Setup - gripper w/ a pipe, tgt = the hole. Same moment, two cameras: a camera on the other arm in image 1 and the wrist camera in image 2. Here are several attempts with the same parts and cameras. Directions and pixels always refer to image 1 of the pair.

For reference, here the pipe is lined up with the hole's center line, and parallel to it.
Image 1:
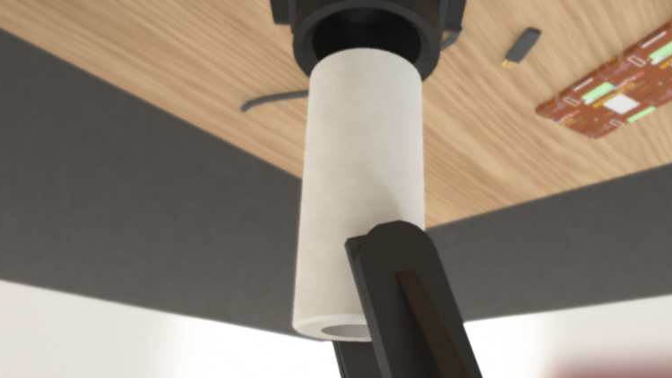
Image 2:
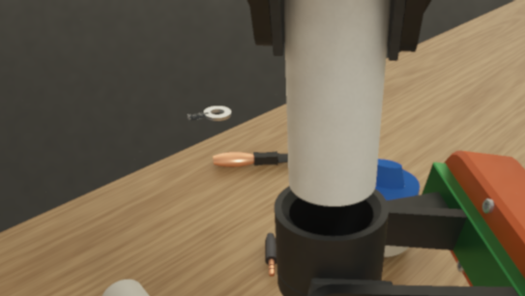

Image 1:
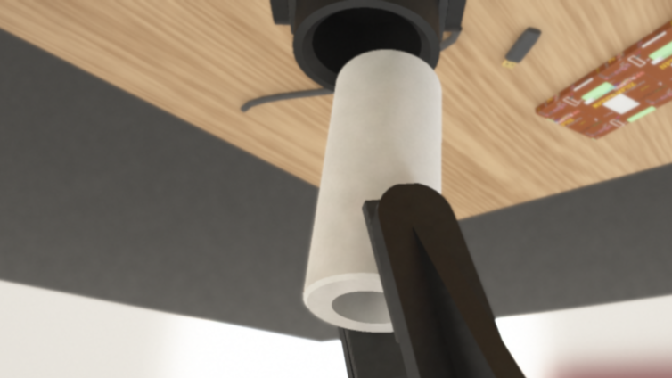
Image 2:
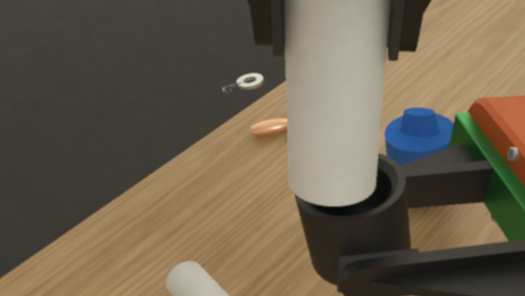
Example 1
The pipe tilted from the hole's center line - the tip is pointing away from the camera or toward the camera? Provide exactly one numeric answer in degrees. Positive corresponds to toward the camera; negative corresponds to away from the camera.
-11
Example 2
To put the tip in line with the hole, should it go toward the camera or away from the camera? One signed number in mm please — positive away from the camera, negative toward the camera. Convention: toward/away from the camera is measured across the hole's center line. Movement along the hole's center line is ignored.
-5
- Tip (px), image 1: [388, 92]
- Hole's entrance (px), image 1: [366, 55]

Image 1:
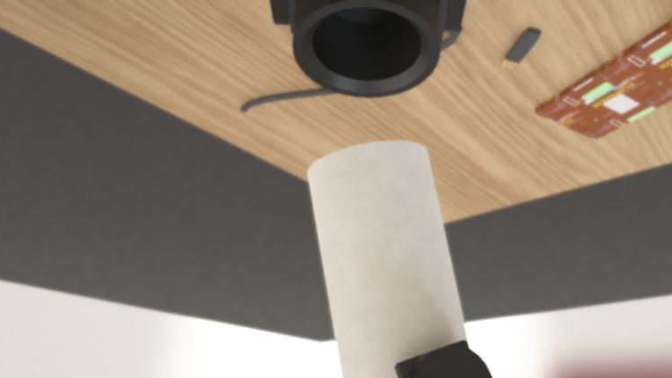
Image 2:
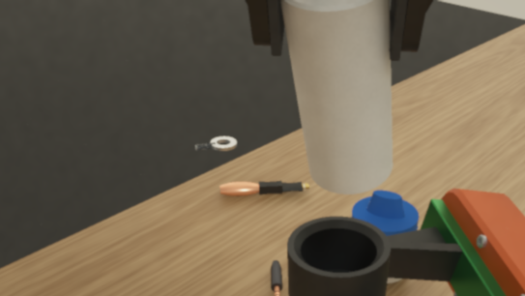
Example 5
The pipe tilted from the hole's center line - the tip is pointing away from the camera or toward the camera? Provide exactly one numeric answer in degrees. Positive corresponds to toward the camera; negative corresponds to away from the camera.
+10
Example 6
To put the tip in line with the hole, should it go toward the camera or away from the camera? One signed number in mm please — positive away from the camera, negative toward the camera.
+2
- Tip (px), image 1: [367, 164]
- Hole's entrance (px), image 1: [366, 55]

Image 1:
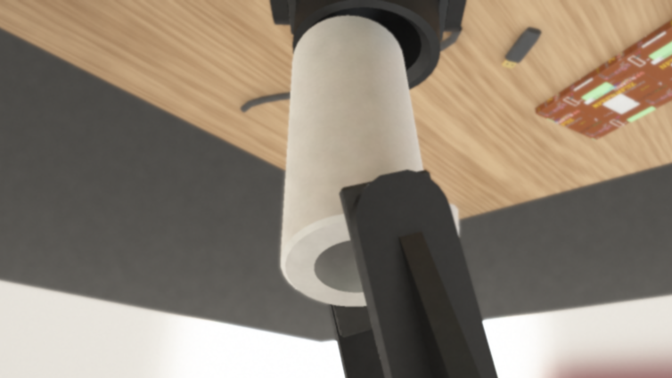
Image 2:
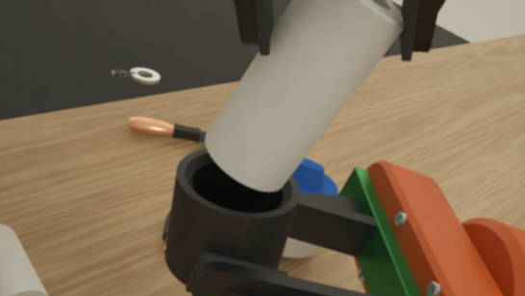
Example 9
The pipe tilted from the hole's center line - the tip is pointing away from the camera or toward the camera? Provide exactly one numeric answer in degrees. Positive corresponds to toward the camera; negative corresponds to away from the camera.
-19
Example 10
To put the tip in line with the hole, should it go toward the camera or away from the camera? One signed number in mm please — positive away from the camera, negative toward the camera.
+1
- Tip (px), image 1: [348, 68]
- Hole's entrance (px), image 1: [366, 55]

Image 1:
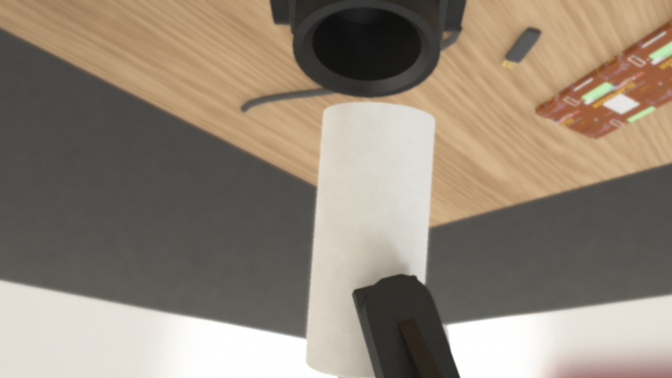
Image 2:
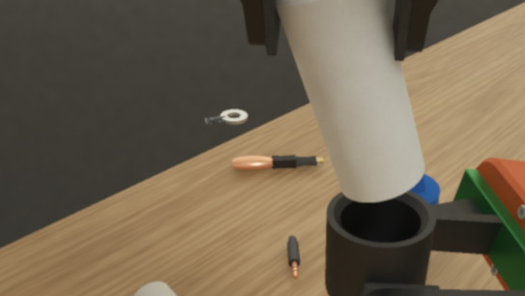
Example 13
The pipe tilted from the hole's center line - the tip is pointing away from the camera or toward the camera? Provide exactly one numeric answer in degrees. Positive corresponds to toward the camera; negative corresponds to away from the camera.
+18
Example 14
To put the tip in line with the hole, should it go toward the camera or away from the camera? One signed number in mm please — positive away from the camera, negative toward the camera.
-2
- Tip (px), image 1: [379, 118]
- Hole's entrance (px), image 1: [366, 55]

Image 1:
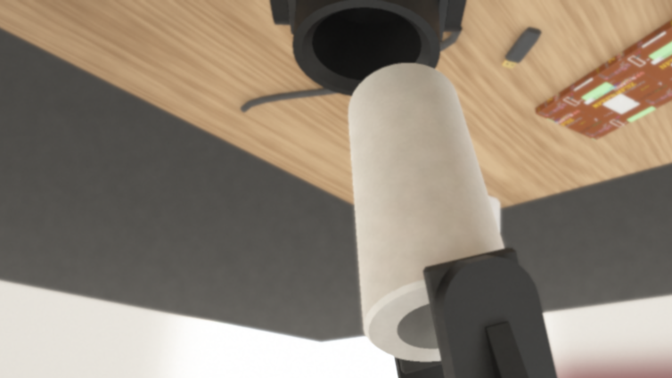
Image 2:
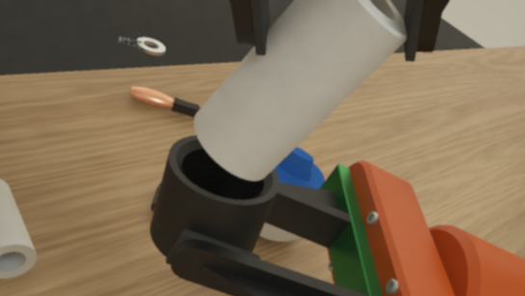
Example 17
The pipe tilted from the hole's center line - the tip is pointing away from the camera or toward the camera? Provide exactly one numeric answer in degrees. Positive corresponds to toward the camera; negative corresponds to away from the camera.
-20
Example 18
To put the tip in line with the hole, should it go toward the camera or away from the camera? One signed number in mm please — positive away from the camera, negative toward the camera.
-2
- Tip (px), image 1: [403, 112]
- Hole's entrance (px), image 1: [366, 55]
